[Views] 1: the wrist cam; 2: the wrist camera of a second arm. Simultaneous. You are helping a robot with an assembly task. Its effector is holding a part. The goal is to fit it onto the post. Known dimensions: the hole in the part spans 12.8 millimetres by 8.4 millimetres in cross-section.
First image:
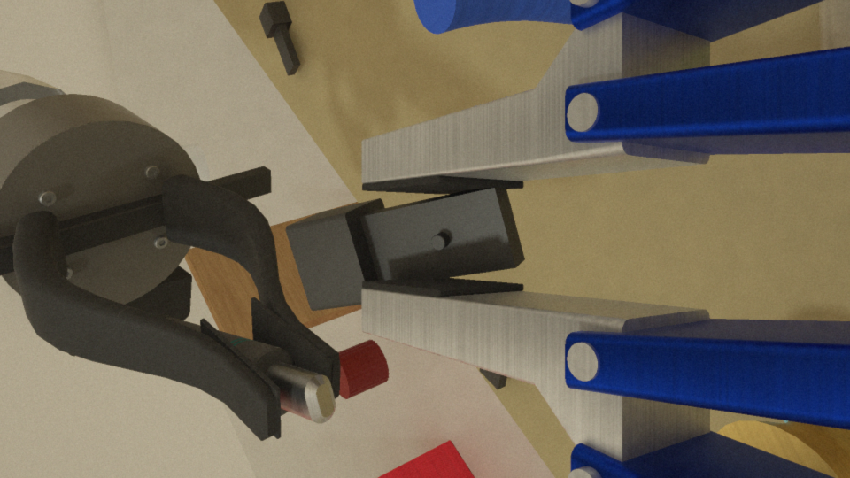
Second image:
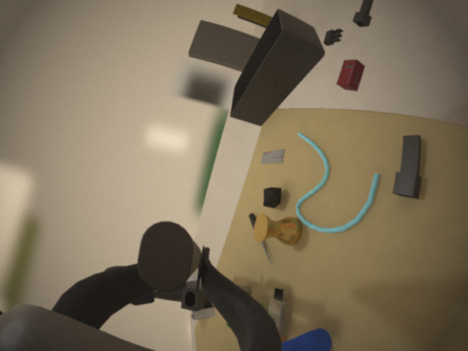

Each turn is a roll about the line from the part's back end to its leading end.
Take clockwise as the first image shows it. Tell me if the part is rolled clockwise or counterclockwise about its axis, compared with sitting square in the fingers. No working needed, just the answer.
Counterclockwise
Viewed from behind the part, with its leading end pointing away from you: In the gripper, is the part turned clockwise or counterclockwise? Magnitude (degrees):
Counterclockwise, 16°
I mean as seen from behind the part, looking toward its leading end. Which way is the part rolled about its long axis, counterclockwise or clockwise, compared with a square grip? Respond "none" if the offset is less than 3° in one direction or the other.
Counterclockwise
